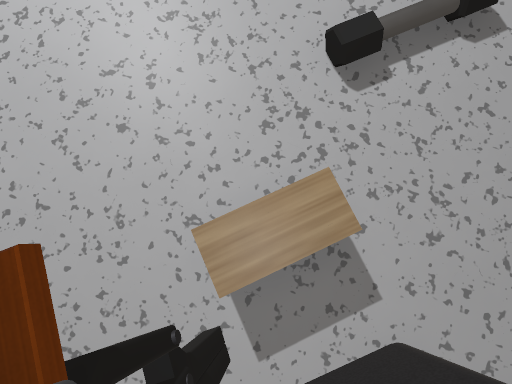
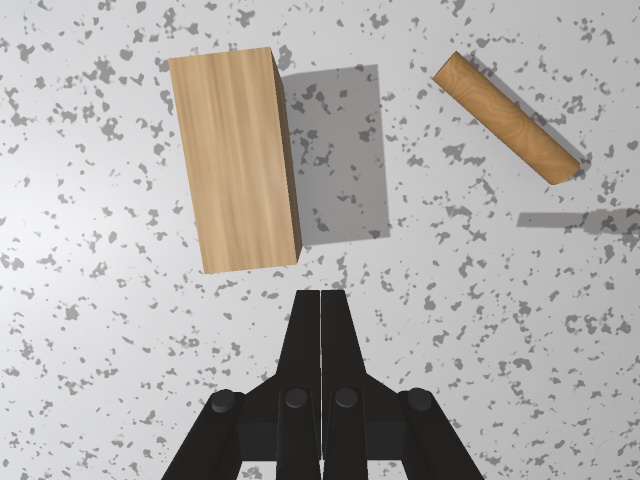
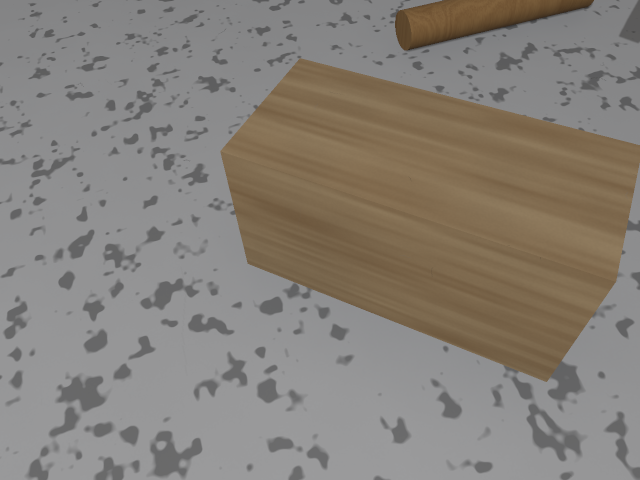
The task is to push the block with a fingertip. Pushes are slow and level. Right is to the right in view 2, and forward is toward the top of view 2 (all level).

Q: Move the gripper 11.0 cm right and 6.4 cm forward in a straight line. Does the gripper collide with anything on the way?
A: No.
